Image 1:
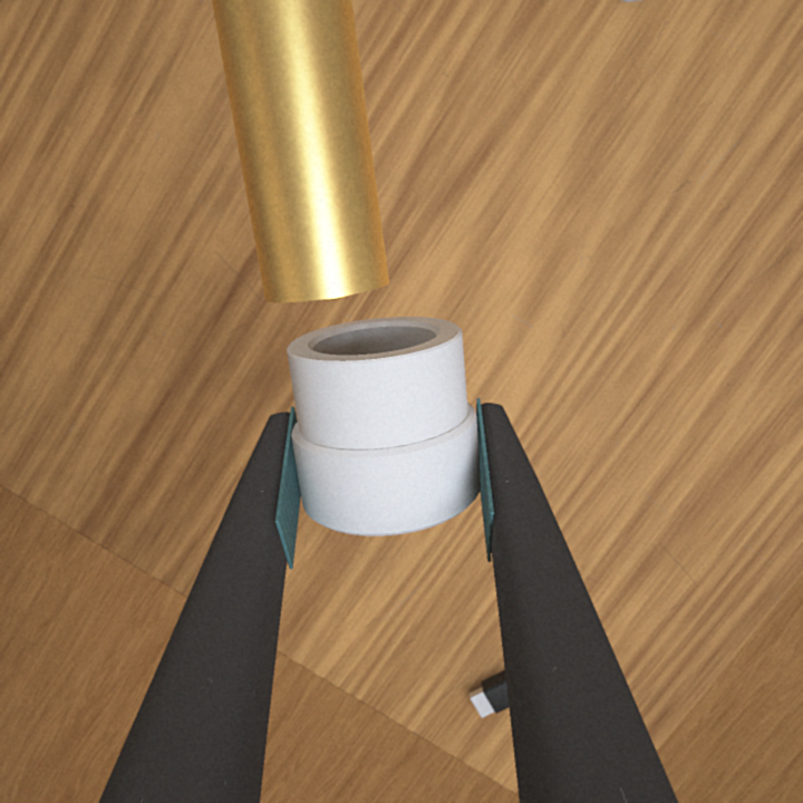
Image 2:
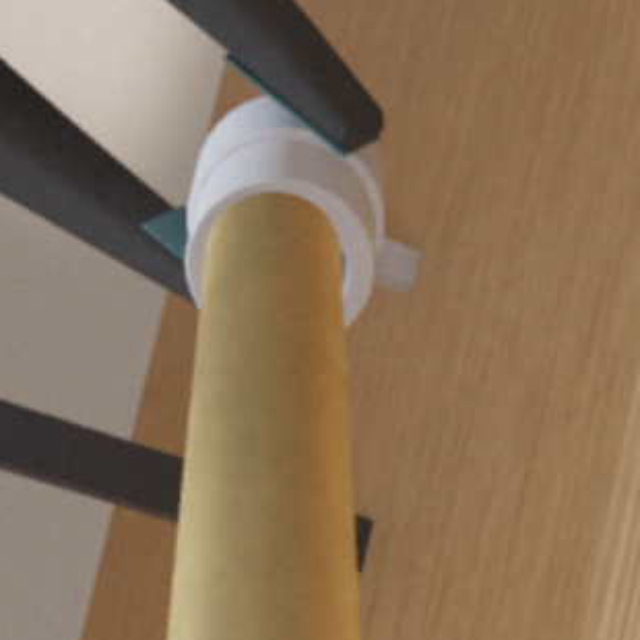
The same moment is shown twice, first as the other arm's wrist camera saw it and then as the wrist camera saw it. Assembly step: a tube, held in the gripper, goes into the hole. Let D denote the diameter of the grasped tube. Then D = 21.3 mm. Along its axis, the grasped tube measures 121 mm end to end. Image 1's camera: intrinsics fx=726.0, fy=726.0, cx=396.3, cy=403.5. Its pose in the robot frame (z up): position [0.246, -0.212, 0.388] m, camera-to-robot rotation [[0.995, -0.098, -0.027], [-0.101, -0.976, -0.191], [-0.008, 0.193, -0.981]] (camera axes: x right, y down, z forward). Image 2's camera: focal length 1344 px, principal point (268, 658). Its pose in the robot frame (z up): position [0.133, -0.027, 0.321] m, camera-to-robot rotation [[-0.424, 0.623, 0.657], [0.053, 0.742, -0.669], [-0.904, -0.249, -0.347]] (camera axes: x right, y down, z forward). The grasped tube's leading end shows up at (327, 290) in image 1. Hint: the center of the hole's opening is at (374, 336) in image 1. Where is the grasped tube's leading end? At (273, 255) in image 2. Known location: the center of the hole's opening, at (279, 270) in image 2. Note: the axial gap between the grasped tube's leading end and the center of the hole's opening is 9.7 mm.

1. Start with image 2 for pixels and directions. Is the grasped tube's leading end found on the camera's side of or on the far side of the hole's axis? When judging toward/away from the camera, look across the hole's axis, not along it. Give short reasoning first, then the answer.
Image 2: tip at (273, 255), hole at (279, 270)
Image 1: tip at (327, 290), hole at (374, 336)
Let g be the gap along the axis, d the offset away from image 2's camera, and s the offset to the right in image 2
s ≈ -1.3 mm
In image 2 it looks -2.0 mm out along the axis: 0.48 g + 0.88 d + 0.01 s = -2.0
In image 1 it looks 8.7 mm out along the axis: 0.97 g + 0.06 d + 0.22 s = 8.7
Solving: g = 9.7 mm, d = -7.6 mm
Final answer: Camera's side
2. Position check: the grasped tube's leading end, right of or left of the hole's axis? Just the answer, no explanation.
Left
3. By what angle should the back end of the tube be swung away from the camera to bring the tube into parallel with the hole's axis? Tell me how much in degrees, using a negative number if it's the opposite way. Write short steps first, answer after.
Tip at (273, 255)
50 mm back along its center line: (268, 439)
If it were straight, that would be at (247, 440)
The difference has a component of 3.0 px towards the camera
At about 6.26 px/mm, that's 3.0 / 6.26 = 0.5 mm
Its back end leans asin(0.5 / 50) = 1° that way, so its tip points away from the camera
Final answer: 1
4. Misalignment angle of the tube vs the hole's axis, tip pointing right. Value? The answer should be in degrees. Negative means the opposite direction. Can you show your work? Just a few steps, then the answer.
Tip at (273, 255)
50 mm back along its center line: (268, 439)
If it were straight, that would be at (247, 440)
The difference has a component of 21.5 px right
At about 7.62 px/mm, that's 21.5 / 7.62 = 2.8 mm
Its back end leans asin(2.8 / 50) = 3° that way, so its tip points left
Final answer: -3
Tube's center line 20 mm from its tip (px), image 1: (308, 168)
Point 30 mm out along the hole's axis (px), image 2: (266, 367)
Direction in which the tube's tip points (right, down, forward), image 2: [0.01, -0.70, 0.71]
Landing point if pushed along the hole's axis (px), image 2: (277, 226)
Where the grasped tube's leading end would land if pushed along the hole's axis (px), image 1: (334, 345)
